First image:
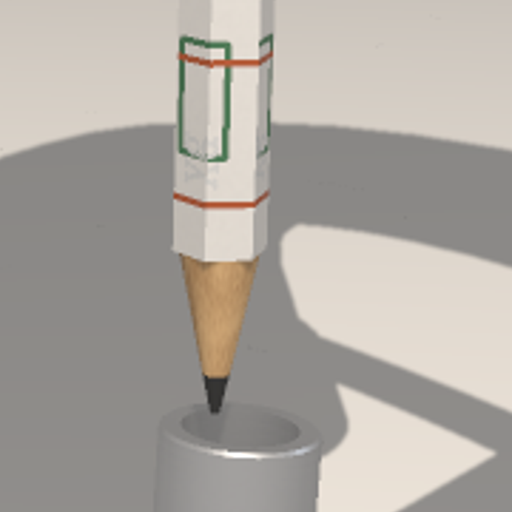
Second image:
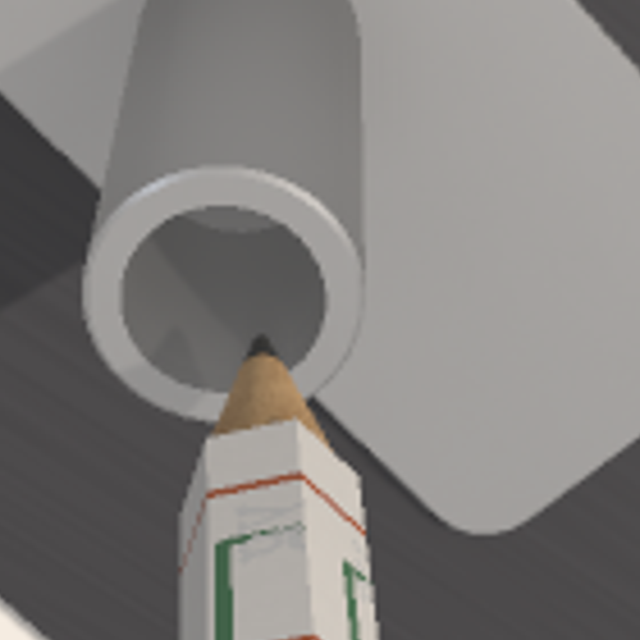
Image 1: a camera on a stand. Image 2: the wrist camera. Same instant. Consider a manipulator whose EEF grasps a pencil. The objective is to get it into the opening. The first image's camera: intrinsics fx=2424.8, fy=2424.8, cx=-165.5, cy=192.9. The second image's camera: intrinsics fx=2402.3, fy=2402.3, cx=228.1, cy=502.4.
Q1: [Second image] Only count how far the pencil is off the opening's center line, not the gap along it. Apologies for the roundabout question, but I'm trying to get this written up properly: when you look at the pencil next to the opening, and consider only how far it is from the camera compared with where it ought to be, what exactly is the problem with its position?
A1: It's too far from the camera
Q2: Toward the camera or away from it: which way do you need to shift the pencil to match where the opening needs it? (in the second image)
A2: Toward
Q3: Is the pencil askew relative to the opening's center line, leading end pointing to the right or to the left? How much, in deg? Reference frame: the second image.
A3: 3° left
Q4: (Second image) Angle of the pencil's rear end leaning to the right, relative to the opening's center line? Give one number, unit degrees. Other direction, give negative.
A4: +3
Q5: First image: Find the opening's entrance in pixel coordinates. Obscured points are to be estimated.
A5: [240, 427]
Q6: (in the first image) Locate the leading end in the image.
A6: [214, 412]
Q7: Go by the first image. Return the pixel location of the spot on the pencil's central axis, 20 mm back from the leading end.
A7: [220, 236]
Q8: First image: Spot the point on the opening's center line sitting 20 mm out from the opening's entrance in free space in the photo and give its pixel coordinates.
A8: [252, 250]
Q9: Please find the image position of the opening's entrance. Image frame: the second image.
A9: [223, 301]
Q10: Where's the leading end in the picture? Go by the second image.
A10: [260, 342]
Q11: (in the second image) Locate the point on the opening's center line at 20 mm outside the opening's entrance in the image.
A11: [207, 458]
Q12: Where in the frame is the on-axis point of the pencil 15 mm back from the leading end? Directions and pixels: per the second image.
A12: [267, 462]
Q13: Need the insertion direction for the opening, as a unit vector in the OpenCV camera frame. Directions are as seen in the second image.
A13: [0.04, -0.51, 0.86]
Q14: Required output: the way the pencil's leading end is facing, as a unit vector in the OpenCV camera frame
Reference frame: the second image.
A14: [-0.01, -0.51, 0.86]
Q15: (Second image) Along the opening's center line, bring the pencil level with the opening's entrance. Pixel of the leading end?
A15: [261, 329]
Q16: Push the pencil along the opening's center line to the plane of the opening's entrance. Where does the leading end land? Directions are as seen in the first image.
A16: [213, 428]
